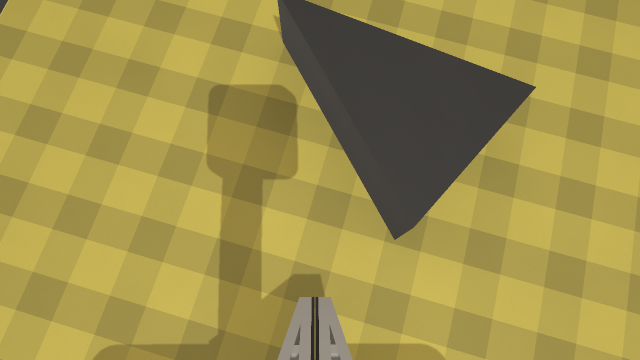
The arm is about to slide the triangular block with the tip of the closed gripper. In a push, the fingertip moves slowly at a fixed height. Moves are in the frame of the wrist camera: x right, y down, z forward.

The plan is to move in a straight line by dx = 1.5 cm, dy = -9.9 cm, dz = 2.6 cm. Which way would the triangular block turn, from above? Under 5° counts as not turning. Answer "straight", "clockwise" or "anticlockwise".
clockwise
